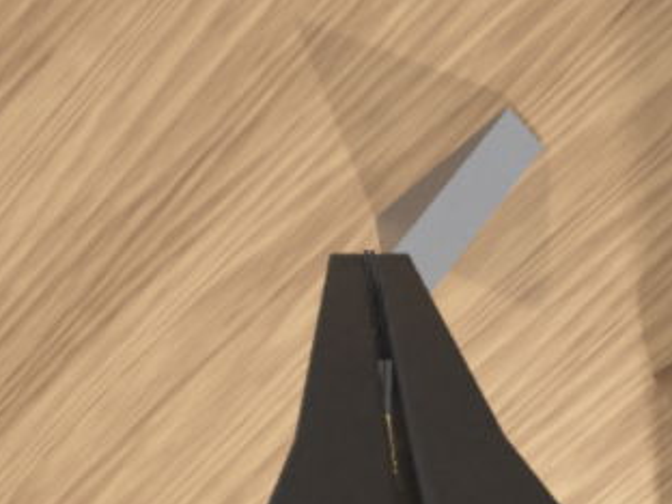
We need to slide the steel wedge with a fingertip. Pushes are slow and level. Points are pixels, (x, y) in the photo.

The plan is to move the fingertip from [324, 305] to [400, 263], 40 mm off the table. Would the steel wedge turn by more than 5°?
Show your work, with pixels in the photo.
In the photo, it goes mostly right.
The center of mass is at [443, 211]. Projected to the push's height, it's at [452, 234].
The push's line passes through the center of mass.
Pushing right, through the center of mass, slides it with almost no turn.
Answer: No
